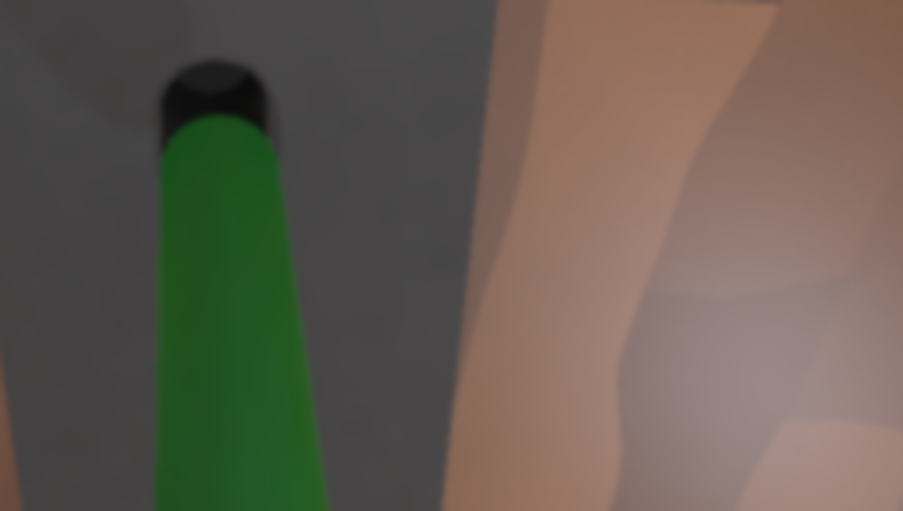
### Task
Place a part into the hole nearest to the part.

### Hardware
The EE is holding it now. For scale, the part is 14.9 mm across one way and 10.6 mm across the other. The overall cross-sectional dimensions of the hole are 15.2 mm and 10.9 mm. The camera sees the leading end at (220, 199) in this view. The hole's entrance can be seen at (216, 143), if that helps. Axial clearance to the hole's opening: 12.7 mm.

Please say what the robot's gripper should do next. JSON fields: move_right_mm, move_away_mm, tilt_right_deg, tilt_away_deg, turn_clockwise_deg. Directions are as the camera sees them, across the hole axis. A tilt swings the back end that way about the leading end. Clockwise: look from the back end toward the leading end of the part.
{"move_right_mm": 0.0, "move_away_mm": 0.0, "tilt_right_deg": 0, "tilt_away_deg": 0, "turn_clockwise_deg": 0}
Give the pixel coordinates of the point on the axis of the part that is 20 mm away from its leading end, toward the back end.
(227, 307)
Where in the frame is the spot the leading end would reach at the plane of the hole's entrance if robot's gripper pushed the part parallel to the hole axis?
(216, 143)
